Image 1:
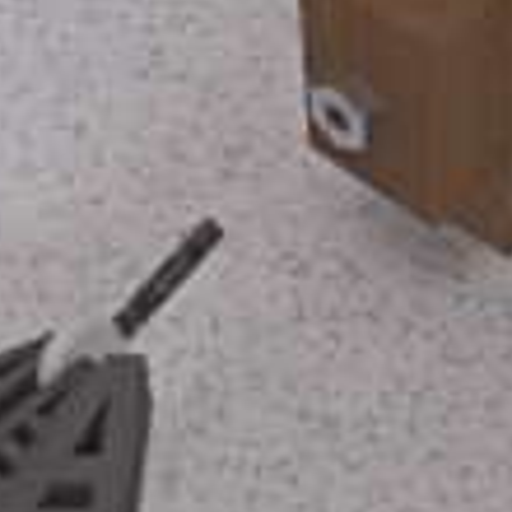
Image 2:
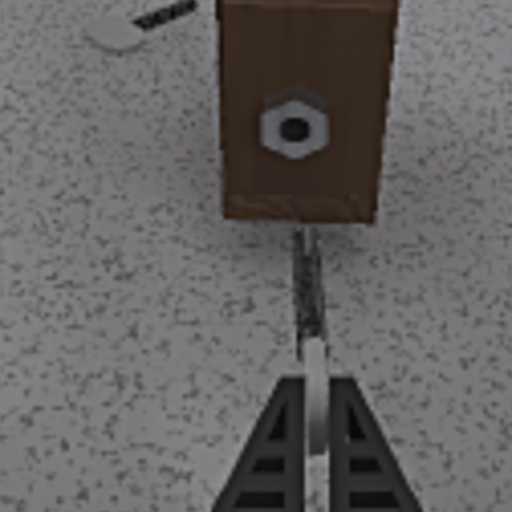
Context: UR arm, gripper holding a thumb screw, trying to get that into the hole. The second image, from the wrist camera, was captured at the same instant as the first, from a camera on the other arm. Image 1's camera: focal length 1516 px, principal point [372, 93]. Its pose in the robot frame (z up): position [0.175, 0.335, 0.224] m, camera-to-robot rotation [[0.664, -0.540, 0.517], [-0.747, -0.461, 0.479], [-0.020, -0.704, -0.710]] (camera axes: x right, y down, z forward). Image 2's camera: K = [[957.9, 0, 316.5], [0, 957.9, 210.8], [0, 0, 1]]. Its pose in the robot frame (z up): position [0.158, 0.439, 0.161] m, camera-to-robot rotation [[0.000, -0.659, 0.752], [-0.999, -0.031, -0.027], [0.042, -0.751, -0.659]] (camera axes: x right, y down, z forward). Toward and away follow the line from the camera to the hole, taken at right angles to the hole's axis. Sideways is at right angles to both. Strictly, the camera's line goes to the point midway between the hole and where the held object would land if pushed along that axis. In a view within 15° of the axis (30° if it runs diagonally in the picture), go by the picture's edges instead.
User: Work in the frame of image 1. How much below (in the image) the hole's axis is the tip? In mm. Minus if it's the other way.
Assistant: +0.9

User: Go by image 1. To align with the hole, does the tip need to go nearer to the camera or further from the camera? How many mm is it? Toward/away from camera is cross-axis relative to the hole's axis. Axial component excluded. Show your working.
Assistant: Image 1: tip at [216, 226], hole at [337, 118]
Image 2: tip at [305, 235], hole at [294, 130]
Let g be the gap along the axis, d the offset away from image 1's camera, and s the offset downward in image 1
s ≈ 0.9 mm
In image 1 it looks 21.0 mm out along the axis: 0.87 g + 0.49 d = 21.0
In image 2 it looks 1.8 mm across the axis (right is positive): -0.56 d + 0.83 s = 1.8
Solving: g = 25.2 mm, d = -1.9 mm
Final answer: Further, 1.9 mm

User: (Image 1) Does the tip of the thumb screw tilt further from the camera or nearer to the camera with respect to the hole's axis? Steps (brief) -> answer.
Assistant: If it were straight, the thumb screw would be seen about 67° from end-on
It's seen about 72° from end-on
Its rear end leans 72 - 67 = 5° further from the camera, so its tip points nearer to the camera
Final answer: Nearer

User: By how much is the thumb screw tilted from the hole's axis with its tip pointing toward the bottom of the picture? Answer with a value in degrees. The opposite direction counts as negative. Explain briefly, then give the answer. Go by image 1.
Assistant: Tip at [216, 226]
20 mm back along its center line: [111, 340]
If it were straight, that would be at [99, 321]
The difference has a component of 22.6 px toward the bottom of the picture
At about 8.08 px/mm, that's 22.6 / 8.08 = 2.8 mm
Its rear end leans asin(2.8 / 20) = 8° that way, so its tip points toward the top of the picture
Final answer: -8
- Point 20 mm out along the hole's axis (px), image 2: [292, 215]
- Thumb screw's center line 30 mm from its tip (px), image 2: [318, 439]
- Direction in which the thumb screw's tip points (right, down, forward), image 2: [-0.06, -0.77, 0.64]
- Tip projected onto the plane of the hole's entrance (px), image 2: [306, 125]
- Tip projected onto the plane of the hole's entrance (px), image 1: [346, 119]

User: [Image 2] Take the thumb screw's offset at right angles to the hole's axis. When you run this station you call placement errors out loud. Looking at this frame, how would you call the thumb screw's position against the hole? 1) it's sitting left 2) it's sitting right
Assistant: 2

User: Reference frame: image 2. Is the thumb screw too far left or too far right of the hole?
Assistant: right
